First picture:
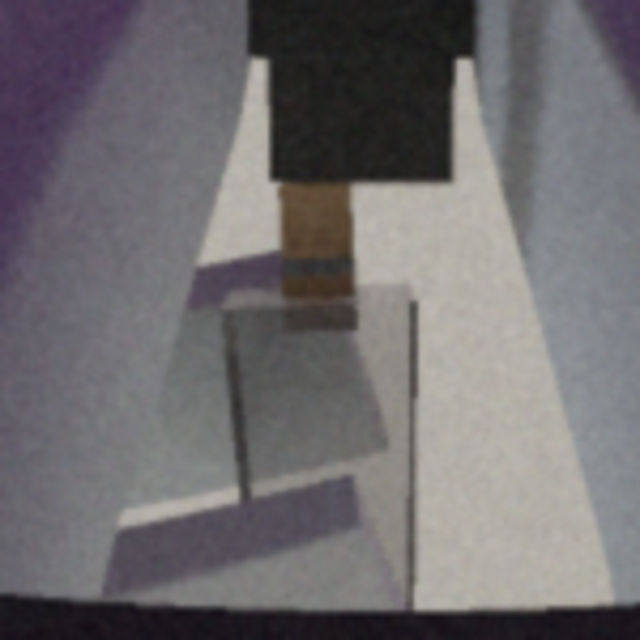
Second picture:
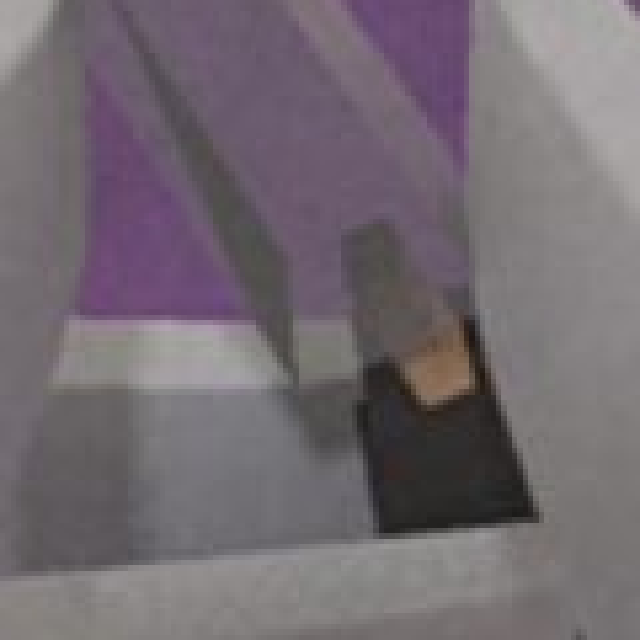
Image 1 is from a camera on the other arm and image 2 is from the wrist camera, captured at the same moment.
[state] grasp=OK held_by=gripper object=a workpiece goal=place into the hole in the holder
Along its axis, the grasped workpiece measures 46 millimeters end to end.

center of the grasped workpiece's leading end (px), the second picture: [446, 370]

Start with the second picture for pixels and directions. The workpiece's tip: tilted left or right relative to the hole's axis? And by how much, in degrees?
17° right

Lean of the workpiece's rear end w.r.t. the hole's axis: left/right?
left
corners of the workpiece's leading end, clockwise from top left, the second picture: [418, 354], [463, 333], [475, 387], [428, 408]
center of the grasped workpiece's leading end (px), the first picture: [314, 182]
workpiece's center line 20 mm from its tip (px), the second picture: [322, 187]
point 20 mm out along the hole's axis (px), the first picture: [359, 358]

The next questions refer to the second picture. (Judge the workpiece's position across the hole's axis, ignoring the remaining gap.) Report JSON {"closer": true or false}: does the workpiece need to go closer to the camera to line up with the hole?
{"closer": false}

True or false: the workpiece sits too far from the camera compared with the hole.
False

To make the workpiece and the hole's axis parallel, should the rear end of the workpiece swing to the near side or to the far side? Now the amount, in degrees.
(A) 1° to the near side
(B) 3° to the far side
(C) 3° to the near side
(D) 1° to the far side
C

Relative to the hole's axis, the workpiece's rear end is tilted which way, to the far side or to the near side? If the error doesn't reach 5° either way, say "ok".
ok
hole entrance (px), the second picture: [442, 356]

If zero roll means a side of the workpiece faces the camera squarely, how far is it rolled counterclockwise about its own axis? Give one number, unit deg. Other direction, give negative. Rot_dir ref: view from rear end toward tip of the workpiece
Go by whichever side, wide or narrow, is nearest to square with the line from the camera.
-15
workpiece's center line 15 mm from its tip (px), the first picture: [322, 346]
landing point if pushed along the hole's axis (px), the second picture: [450, 390]

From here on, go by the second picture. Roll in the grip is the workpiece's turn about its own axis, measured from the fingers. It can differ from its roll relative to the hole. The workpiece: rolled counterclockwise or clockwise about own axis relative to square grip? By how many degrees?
4° counterclockwise
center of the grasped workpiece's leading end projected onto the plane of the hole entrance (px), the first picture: [314, 159]
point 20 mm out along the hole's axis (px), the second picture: [401, 158]
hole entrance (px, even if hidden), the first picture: [361, 159]
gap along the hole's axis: 2.2 mm
